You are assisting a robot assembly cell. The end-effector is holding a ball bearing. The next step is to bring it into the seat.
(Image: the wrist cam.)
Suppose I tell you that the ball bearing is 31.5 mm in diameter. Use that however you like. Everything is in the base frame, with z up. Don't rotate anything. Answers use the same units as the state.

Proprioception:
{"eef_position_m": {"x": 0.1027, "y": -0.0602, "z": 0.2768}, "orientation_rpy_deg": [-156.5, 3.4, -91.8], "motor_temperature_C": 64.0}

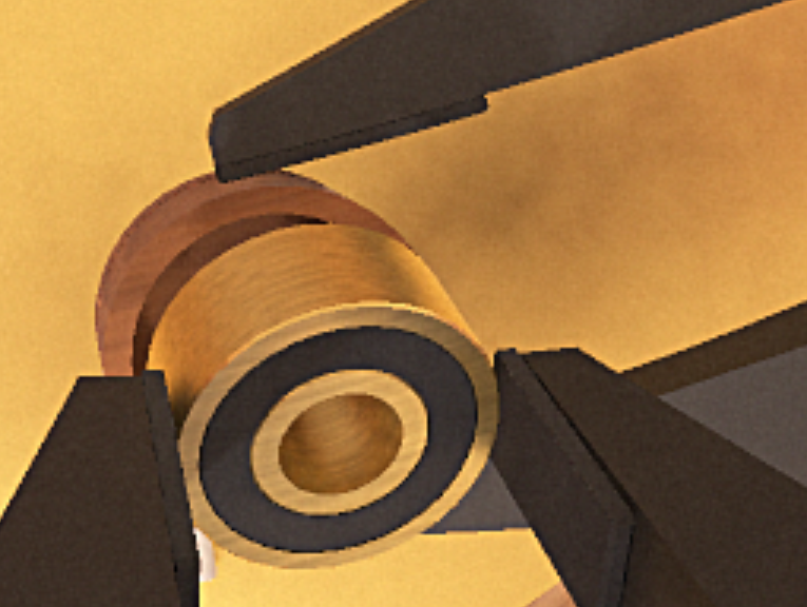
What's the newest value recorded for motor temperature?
64.0 C
